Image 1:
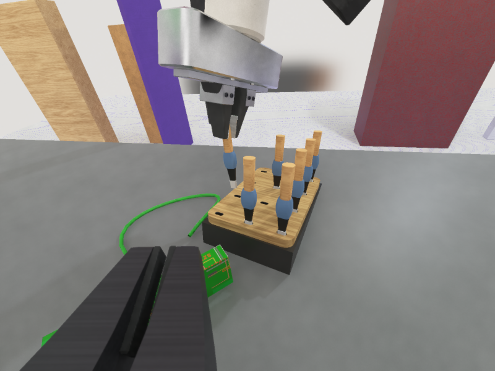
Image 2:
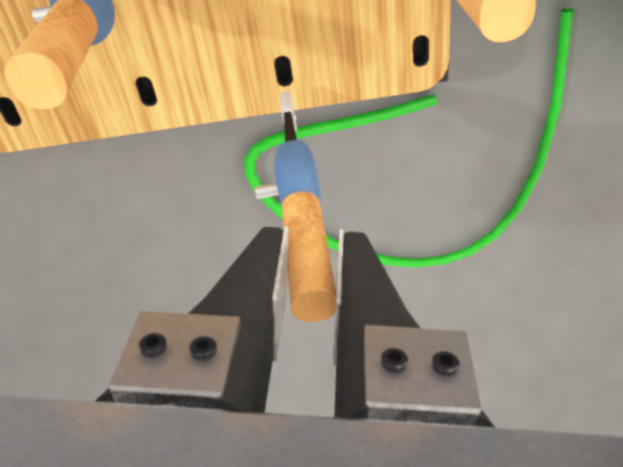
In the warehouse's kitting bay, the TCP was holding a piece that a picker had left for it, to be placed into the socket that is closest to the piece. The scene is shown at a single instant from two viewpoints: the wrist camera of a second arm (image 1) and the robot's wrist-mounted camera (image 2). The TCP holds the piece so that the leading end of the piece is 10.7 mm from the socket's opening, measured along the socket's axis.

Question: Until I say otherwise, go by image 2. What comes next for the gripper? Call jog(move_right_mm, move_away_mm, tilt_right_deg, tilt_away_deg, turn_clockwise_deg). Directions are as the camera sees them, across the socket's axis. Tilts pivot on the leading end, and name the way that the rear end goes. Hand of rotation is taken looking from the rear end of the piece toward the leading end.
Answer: jog(0.1, -5.3, -1, -7, 2)
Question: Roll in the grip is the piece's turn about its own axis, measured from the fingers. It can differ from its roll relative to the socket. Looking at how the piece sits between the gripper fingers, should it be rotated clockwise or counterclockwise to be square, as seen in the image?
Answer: Clockwise
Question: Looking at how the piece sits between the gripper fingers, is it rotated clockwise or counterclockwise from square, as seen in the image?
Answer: Counterclockwise
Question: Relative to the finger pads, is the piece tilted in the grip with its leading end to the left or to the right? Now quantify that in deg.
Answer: Left, 10°
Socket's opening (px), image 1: [237, 196]
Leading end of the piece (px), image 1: [234, 187]
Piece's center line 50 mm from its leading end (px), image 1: [228, 148]
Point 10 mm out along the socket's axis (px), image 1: [237, 189]
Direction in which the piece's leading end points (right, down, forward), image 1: [0.10, 0.90, 0.43]
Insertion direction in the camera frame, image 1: [-0.01, 0.88, 0.47]
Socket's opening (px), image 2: [283, 71]
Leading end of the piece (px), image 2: [286, 102]
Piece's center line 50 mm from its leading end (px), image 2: [302, 216]
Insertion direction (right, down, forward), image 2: [-0.09, -0.63, 0.77]
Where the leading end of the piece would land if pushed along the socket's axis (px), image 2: [285, 87]
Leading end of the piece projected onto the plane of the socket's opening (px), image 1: [234, 195]
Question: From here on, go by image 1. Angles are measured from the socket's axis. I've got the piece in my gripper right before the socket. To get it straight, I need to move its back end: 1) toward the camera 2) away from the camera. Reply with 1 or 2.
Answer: 1
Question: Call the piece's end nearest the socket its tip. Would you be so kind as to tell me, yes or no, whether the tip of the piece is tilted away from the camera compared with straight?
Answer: No
